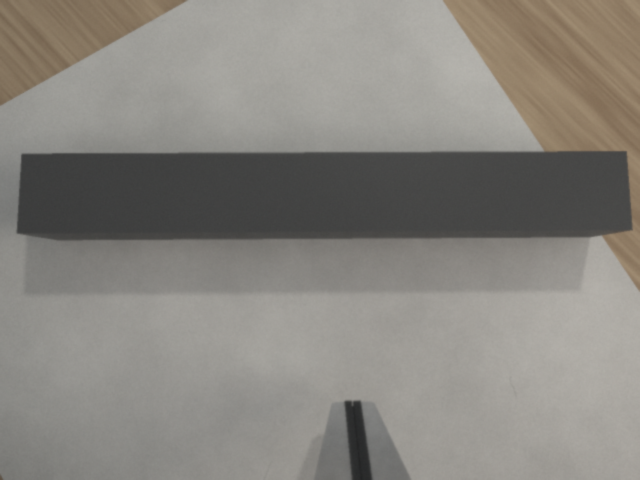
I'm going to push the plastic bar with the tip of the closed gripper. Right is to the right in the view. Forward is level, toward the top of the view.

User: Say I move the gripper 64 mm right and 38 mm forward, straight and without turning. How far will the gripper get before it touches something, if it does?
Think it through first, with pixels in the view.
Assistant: Path of the gripper's tip: (352, 410) to (559, 283)
Height above the table: 13 mm to 13 mm
Nothing is in the way.
Answer: All the way
